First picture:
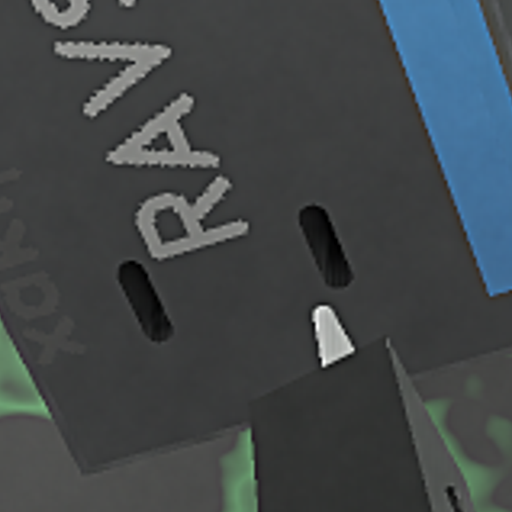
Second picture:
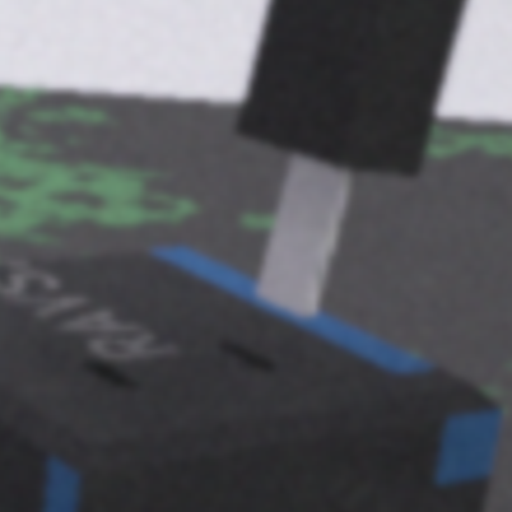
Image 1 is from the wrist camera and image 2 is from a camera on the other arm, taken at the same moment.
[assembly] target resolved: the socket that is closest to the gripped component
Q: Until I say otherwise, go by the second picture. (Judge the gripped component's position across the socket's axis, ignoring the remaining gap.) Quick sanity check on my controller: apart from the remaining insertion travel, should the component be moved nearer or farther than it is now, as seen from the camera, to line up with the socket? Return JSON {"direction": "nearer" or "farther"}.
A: {"direction": "farther"}

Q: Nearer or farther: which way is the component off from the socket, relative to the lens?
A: Nearer

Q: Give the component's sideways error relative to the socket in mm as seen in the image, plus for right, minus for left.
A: +2.8 mm

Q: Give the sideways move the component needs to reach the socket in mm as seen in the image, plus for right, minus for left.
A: -2.8 mm

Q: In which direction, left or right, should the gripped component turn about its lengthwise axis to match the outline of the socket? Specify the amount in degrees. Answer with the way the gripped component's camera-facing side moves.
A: 6° left

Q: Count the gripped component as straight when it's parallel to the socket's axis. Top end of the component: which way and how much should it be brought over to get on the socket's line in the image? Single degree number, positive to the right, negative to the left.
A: -7°

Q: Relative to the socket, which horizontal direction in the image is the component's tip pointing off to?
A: Left

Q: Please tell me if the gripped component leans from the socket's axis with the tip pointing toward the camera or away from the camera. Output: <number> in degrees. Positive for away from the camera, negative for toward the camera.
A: -6

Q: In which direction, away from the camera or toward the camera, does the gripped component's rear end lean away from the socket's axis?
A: away

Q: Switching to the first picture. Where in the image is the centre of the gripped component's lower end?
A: [338, 339]

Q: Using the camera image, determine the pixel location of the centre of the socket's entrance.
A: [325, 247]

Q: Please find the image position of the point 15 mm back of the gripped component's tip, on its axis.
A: [360, 447]

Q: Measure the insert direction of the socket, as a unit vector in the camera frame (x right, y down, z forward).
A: [0.01, -0.40, 0.92]

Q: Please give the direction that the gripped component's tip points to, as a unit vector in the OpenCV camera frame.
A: [-0.14, -0.35, 0.93]

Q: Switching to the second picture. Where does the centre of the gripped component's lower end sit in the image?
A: [284, 305]

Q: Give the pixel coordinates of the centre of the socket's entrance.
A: [247, 356]

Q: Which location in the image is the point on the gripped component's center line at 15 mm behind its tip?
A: [326, 148]

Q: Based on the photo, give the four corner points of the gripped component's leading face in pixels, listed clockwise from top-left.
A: [253, 294], [264, 294], [316, 317], [305, 317]

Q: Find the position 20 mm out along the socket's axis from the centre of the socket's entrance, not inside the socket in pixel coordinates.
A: [273, 153]

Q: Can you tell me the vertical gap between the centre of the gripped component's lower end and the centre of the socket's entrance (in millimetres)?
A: 6.6

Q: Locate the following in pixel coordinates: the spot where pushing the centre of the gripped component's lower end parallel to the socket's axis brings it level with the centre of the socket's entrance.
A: [275, 372]

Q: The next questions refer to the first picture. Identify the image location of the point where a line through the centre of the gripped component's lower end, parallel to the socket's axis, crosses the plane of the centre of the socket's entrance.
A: [342, 296]
